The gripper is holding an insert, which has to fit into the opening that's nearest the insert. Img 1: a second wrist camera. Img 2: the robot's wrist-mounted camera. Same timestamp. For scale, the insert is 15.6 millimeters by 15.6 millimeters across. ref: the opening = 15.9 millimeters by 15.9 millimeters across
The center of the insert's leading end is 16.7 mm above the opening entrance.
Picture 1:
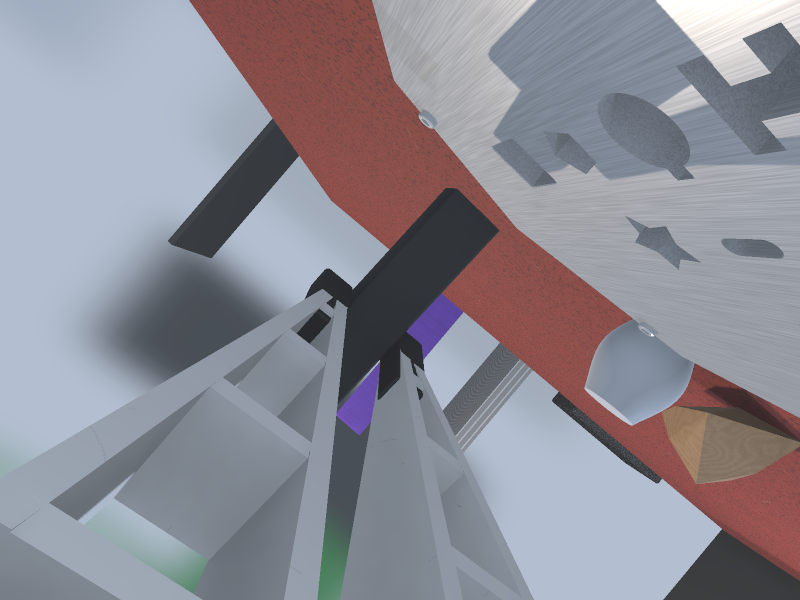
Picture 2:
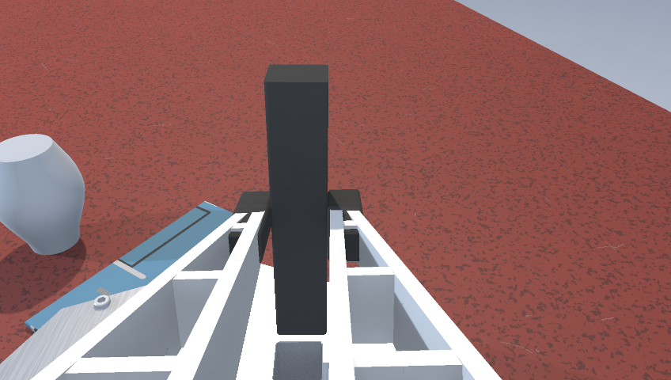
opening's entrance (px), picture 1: (522, 164)
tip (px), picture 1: (471, 208)
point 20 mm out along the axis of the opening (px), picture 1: (472, 223)
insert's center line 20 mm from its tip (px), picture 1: (420, 264)
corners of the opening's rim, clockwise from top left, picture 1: (490, 147), (512, 138), (557, 183), (531, 187)
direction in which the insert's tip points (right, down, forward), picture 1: [0.68, -0.73, -0.06]
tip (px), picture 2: (302, 317)
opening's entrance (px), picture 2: (298, 360)
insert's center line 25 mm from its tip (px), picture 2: (301, 254)
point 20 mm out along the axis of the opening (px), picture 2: (295, 318)
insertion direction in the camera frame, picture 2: [0.01, 0.84, 0.55]
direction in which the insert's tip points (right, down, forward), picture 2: [-0.01, 0.88, 0.47]
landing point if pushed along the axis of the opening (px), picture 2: (304, 352)
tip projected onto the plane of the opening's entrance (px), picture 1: (512, 160)
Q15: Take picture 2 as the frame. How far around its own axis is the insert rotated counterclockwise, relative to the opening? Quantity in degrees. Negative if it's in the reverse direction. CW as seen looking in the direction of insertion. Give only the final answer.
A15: 0
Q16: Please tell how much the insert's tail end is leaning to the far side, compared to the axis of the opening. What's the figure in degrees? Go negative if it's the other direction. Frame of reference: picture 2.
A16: 5
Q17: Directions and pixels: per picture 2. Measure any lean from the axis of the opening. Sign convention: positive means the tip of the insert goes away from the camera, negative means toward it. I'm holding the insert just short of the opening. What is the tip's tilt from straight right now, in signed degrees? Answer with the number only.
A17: -5
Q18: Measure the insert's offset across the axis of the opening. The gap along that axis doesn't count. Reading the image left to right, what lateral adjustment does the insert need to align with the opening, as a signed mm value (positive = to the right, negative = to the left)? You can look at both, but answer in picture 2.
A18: -2.3 mm
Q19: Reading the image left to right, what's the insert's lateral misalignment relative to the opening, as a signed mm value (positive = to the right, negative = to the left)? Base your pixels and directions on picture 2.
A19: +2.3 mm
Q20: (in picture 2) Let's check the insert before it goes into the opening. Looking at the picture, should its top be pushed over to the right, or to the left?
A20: Left
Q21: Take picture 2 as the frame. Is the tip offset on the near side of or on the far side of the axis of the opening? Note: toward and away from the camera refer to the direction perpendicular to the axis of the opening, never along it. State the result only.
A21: far side
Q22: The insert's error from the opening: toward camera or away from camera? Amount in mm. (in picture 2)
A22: Away from camera, 3.2 mm.
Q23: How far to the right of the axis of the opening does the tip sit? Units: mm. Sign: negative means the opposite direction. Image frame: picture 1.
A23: -2.7
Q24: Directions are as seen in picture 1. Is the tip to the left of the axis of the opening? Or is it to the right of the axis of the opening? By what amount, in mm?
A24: 2.7 mm left
